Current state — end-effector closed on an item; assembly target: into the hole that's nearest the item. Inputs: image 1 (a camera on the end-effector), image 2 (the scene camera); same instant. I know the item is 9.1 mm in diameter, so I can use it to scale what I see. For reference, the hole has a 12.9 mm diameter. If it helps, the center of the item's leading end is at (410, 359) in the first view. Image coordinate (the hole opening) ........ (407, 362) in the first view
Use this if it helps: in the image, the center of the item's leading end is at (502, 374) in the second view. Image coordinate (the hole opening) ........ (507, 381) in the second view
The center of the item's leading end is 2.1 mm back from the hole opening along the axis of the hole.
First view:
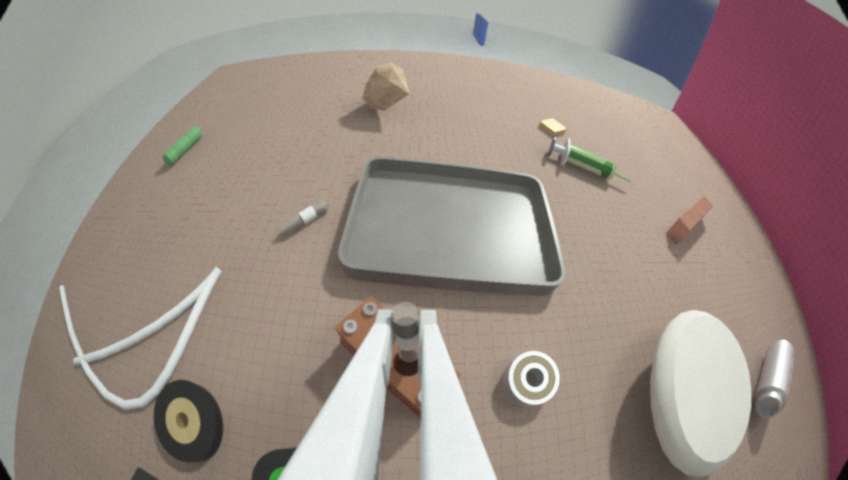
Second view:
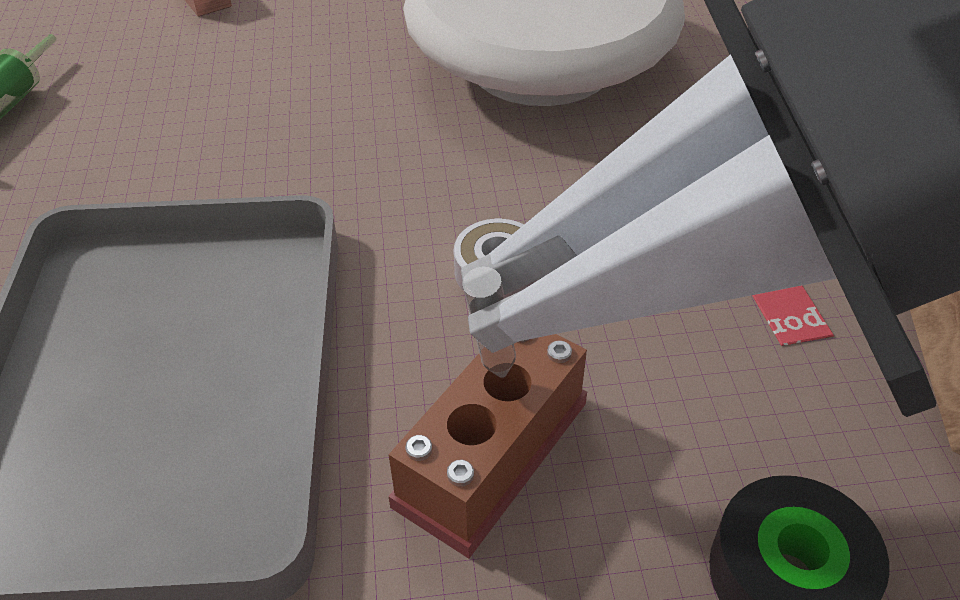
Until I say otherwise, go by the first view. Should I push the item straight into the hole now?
No. Tilt the item's upper end 5° to the right and 8° toward the bottom of the picture, pivoting on its bottom. Then push it straight in.
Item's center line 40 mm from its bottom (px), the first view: (405, 313)
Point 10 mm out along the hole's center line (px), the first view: (408, 357)
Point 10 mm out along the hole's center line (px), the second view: (507, 358)
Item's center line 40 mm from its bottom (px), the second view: (481, 282)
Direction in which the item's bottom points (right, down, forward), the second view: [0.14, 0.61, 0.78]
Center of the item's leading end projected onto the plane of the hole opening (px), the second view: (502, 379)
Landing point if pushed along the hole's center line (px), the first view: (410, 360)
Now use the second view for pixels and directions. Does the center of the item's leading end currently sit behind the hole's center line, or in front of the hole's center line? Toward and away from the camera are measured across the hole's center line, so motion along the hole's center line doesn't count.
Behind
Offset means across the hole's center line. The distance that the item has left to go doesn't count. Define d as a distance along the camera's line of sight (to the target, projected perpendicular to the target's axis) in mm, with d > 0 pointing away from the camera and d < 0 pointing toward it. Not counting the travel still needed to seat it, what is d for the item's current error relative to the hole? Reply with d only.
1
